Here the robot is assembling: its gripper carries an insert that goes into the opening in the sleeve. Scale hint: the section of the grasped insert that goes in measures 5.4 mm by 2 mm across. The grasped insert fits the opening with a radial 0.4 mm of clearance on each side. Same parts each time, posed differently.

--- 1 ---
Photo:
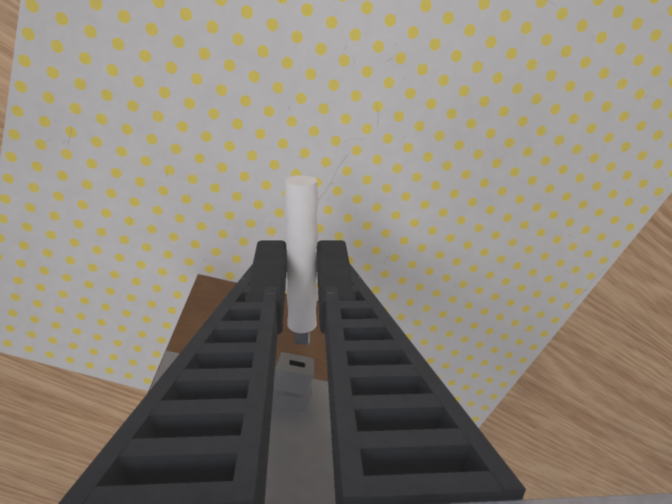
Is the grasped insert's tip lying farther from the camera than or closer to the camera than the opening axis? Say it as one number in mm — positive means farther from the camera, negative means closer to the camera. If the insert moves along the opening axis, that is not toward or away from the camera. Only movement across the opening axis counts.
3

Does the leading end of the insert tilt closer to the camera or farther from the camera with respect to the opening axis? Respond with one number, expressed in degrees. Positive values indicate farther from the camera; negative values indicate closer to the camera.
4

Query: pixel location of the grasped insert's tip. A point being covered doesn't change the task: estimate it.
(302, 343)

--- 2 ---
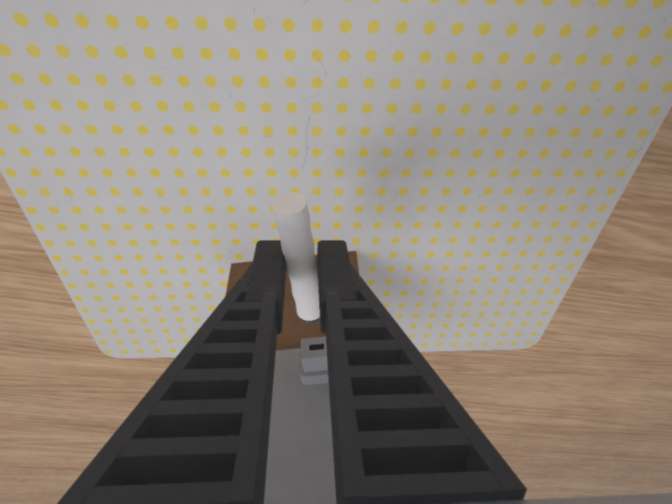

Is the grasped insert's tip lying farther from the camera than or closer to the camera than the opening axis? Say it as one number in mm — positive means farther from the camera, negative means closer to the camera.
5

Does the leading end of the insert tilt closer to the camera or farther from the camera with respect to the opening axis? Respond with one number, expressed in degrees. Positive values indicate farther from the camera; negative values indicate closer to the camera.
6

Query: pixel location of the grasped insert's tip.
(312, 321)

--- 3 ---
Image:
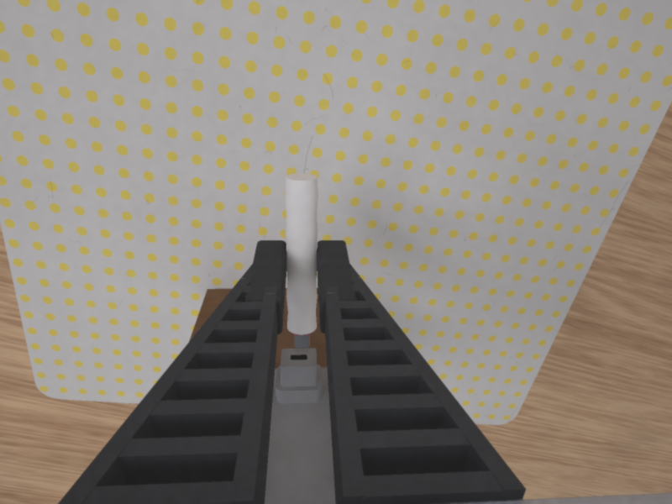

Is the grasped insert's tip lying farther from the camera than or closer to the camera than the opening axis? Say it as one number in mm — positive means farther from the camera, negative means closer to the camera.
0

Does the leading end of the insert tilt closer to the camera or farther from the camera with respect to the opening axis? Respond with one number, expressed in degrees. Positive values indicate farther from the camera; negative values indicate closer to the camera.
-6

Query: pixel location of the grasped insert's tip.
(302, 346)

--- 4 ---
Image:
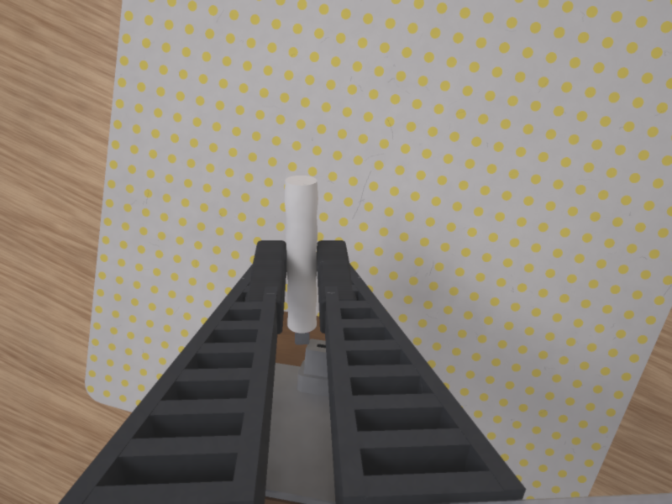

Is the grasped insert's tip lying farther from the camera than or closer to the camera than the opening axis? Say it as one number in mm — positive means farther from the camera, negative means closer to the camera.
-1

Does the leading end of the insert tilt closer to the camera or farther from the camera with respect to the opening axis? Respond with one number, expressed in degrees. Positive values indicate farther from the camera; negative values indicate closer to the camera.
14

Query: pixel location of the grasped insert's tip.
(302, 343)

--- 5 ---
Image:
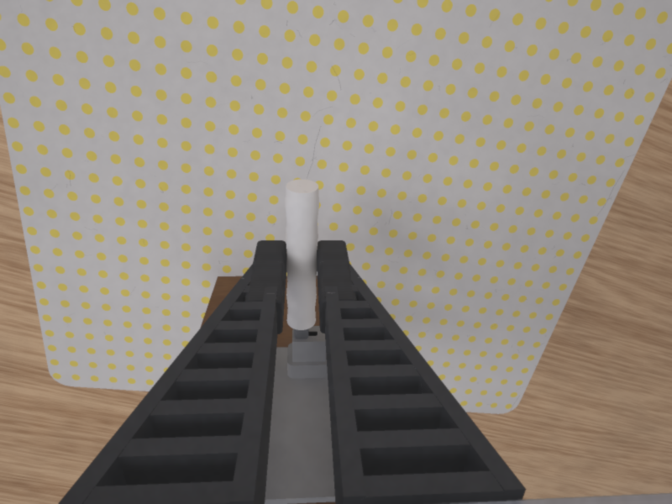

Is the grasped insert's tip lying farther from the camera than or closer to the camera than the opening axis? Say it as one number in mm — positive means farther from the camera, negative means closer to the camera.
-2

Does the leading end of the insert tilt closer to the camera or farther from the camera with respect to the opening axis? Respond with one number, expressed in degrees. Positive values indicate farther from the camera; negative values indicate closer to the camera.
7

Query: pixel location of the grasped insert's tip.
(301, 337)

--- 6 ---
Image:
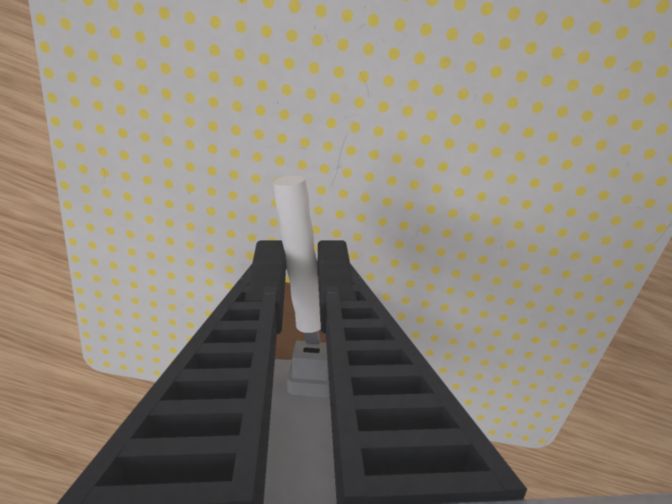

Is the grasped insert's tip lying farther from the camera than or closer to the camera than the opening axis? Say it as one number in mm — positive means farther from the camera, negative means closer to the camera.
1

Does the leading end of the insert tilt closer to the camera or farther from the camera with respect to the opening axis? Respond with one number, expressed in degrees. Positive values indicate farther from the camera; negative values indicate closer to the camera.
-1

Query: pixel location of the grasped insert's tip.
(313, 342)
